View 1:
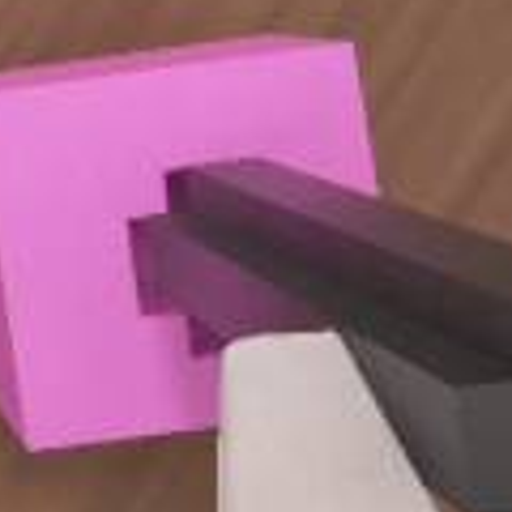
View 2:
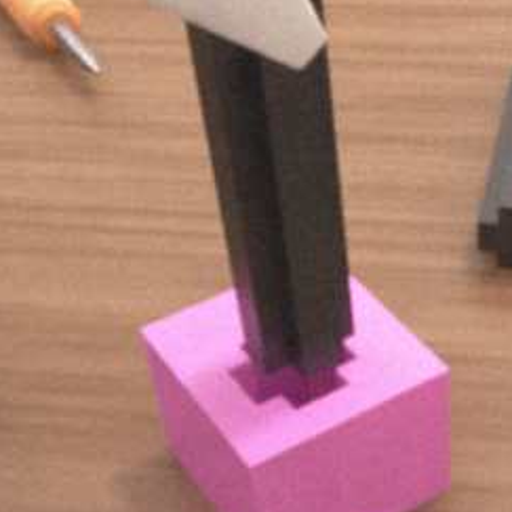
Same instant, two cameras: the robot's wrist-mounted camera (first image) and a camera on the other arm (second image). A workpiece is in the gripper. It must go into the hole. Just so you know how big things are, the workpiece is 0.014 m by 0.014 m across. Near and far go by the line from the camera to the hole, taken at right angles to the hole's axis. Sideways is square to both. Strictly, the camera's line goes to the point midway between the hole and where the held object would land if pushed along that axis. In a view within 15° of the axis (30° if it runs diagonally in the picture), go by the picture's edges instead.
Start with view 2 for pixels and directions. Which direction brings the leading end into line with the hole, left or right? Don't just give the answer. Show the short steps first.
Leading end at x=300, y=342, hole at x=292, y=364
Gap along the axis ≈ 3.2 mm
Pushed straight in, it lands at x=302, y=359
Its miss has a component of 10.9 px right
Scale that way ≈ 7.15 px/mm
Offset = 10.9 / 7.15 = 1.5 mm
=> left
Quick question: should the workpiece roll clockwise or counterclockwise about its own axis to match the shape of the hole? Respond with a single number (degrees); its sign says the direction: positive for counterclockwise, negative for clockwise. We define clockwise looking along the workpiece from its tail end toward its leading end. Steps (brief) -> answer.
Across its leading end, its midline runs from x=256, y=362 to x=344, y=323
Matched to the hole, that would run from x=256, y=362 to x=343, y=322
So it's rolled about 1° clockwise
=> 1
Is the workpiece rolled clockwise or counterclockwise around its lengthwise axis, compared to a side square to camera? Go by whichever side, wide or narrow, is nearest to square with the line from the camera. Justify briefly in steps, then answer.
Across its leading end, its midline runs from x=256, y=362 to x=344, y=323
Square to the camera, that would run from x=250, y=349 to x=350, y=335
So it's rolled about 24° counterclockwise
=> counterclockwise
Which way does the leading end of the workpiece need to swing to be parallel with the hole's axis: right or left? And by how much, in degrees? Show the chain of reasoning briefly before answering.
Leading end at x=300, y=342
30 mm back along its center line: x=274, y=159
If it were straight, that would be at x=277, y=160
The difference has a component of 2.5 px left
At about 8.25 px/mm, that's 2.5 / 8.25 = 0.3 mm
Its tail end leans asin(0.3 / 30) = 1° that way, so its leading end points right
=> left, 1°
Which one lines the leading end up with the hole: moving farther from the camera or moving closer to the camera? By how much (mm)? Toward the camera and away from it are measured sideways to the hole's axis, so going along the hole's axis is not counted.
closer, 0.8 mm
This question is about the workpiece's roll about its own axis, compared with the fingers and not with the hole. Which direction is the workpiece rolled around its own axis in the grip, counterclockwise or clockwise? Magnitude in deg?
counterclockwise, 3°
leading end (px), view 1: x=233, y=242
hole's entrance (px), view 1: x=227, y=257
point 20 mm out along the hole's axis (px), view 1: x=298, y=293
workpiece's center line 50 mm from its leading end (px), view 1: x=458, y=360
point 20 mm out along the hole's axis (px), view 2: x=277, y=250
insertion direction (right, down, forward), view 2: [0.04, 0.73, 0.68]
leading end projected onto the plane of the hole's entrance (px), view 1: x=223, y=237
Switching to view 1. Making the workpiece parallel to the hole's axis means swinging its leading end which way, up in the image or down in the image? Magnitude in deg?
down, 1°
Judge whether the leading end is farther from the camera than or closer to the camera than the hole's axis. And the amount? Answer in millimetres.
closer, 1.0 mm
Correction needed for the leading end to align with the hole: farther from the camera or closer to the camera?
farther
